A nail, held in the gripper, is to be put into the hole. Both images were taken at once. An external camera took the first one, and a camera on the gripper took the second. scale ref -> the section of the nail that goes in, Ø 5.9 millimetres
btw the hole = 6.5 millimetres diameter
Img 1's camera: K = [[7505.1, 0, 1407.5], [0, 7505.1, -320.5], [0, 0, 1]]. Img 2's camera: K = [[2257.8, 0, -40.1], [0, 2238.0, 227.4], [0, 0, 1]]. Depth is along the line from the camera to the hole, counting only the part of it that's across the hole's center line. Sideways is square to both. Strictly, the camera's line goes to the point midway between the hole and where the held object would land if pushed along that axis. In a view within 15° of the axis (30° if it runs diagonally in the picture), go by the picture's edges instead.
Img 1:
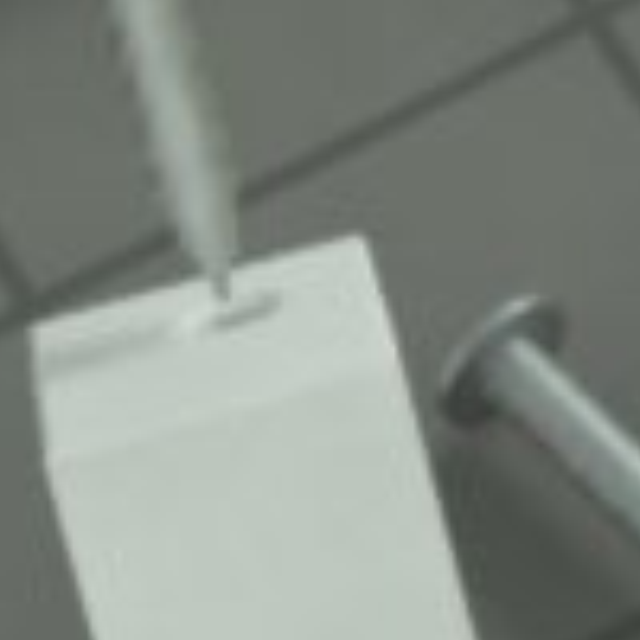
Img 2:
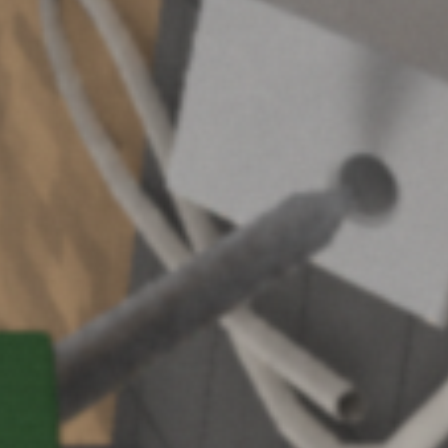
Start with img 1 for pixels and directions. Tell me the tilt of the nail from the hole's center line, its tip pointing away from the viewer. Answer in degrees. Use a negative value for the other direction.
0
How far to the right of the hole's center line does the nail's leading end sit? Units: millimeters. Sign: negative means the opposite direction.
-0.1
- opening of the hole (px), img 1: (230, 313)
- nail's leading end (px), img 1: (224, 300)
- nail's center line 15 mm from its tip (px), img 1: (171, 105)
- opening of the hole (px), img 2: (363, 188)
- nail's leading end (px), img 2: (356, 190)
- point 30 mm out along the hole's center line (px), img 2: (185, 304)
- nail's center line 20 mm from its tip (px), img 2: (240, 265)
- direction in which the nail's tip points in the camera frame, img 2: [0.63, -0.35, 0.69]
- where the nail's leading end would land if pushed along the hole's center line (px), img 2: (362, 186)
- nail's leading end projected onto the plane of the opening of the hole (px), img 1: (228, 314)
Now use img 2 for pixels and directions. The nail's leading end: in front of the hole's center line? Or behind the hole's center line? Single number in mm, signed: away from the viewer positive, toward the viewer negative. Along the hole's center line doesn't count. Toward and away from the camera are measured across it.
0.0
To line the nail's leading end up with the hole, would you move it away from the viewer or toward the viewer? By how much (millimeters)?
0.0 mm
